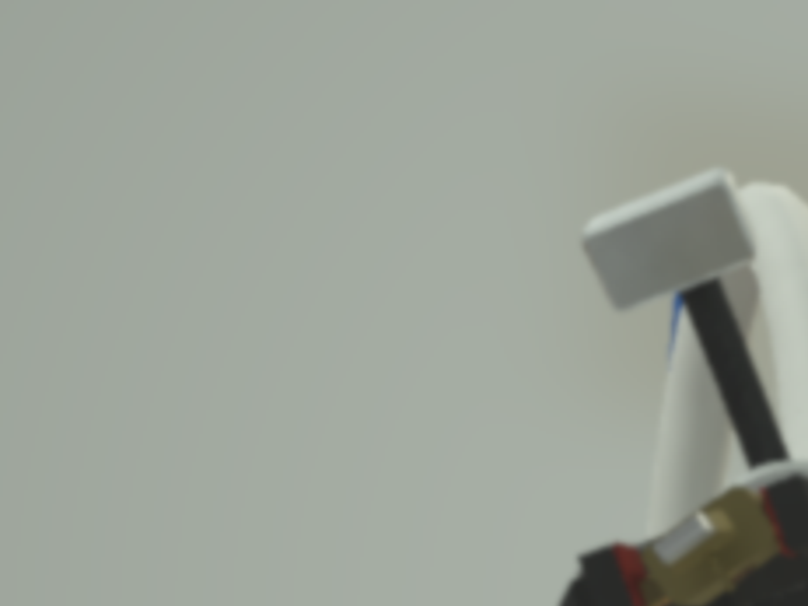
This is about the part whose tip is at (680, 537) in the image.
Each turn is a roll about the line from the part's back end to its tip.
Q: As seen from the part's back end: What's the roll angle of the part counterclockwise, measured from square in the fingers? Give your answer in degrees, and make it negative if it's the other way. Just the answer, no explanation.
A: -15

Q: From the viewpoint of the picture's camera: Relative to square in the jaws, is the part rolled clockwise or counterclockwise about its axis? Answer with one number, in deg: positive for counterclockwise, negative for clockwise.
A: 15

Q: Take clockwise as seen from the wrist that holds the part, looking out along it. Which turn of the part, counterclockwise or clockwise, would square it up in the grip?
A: counterclockwise
